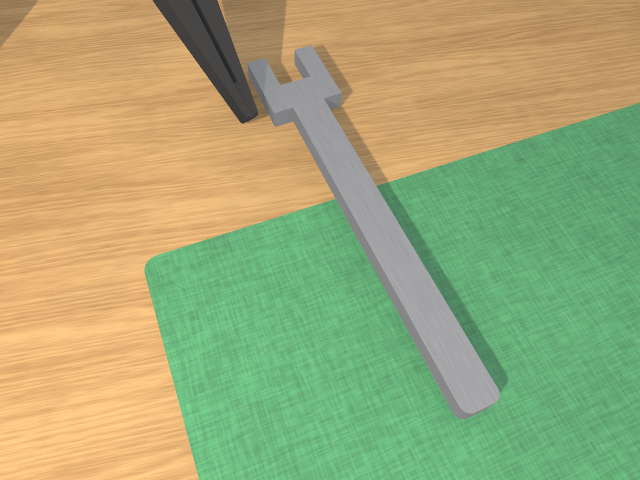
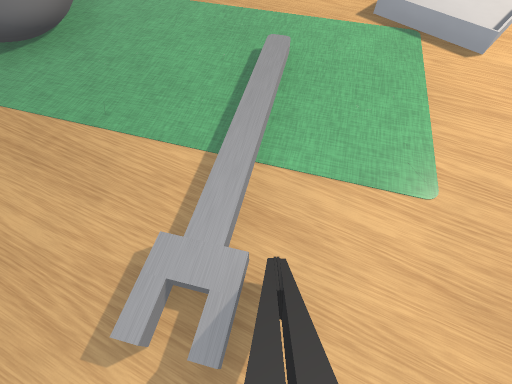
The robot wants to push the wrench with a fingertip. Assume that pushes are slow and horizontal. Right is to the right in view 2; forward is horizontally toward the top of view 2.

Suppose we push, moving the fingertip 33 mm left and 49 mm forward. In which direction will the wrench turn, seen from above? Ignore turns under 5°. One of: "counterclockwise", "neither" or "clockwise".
clockwise
